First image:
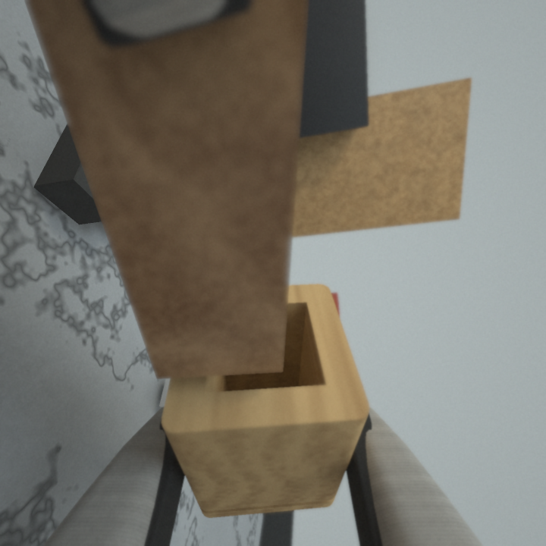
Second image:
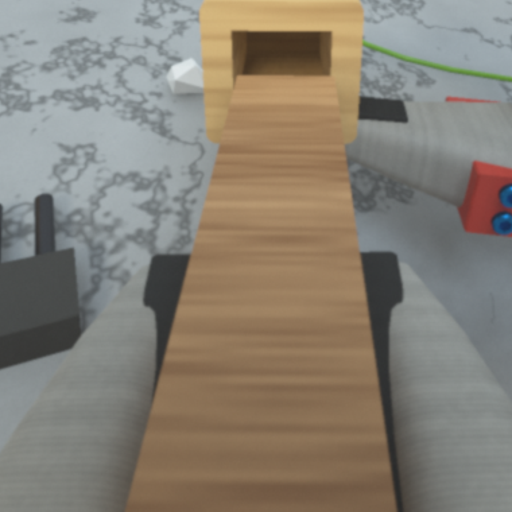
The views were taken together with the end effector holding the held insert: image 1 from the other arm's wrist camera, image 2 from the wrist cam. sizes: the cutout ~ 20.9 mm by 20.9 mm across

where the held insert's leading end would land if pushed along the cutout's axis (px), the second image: (286, 106)

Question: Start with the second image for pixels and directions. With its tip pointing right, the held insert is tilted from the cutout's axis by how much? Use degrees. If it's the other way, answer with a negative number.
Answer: 1
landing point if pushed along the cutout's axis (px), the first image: (226, 346)

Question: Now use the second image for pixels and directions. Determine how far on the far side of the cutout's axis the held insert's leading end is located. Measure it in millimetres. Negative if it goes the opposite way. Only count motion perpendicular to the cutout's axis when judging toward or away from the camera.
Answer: 7.3
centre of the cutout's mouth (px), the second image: (281, 76)

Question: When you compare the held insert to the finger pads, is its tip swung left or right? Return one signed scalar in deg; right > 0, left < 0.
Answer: 1

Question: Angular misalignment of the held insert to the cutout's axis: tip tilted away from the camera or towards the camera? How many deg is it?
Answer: 1 degree away
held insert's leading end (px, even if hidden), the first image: (224, 331)
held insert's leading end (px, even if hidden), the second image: (286, 117)

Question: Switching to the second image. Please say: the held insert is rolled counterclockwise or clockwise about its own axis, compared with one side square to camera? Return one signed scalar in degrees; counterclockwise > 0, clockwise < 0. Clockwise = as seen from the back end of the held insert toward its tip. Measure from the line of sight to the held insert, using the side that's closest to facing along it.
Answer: 3
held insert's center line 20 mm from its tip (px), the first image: (213, 237)
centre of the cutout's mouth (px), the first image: (263, 340)
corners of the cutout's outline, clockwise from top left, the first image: (214, 306), (306, 302), (326, 384), (204, 392)
